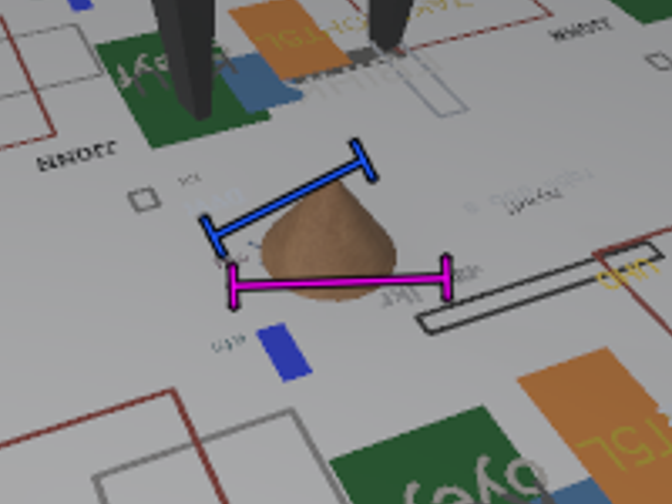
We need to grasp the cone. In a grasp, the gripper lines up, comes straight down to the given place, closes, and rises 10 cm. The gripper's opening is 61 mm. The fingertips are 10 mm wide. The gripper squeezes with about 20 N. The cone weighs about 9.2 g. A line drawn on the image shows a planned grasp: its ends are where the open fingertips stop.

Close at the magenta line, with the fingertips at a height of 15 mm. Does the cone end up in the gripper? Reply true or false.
false
